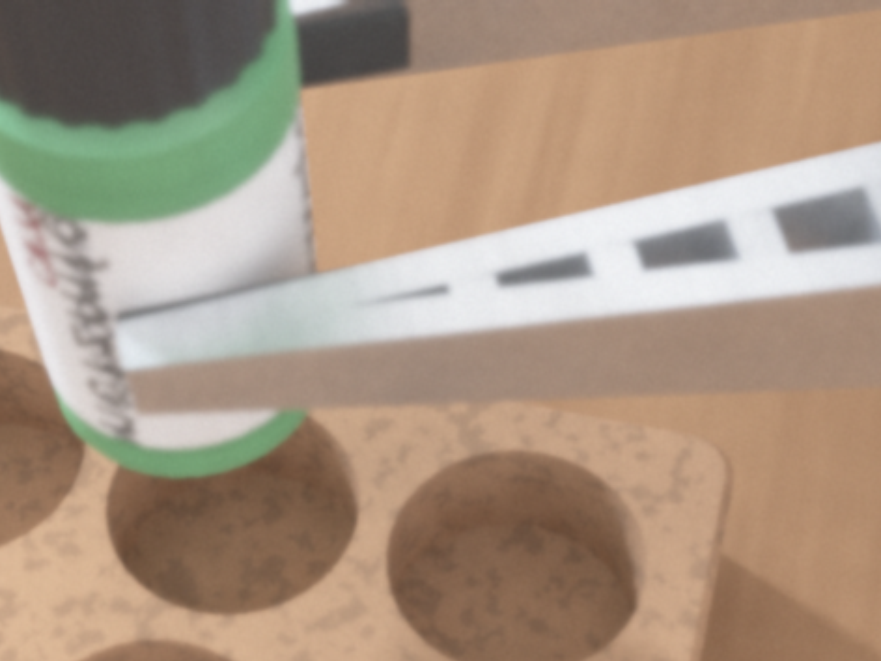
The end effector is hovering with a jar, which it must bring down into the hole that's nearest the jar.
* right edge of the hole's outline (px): [357, 479]

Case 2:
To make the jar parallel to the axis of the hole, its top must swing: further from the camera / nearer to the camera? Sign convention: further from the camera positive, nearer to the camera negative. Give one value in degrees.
0
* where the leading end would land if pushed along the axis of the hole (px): [213, 484]
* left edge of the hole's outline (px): [106, 526]
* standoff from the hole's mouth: 18.7 mm
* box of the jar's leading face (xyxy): [80, 286, 302, 469]
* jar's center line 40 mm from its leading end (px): [126, 52]
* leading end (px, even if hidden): [192, 375]
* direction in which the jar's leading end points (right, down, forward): [0.04, 0.45, 0.89]

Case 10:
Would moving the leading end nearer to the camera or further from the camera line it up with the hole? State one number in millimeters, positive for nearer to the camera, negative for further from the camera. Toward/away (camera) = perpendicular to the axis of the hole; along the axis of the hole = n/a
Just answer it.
2.7

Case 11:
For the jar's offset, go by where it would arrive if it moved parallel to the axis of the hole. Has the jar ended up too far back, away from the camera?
Yes
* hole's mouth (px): [232, 503]
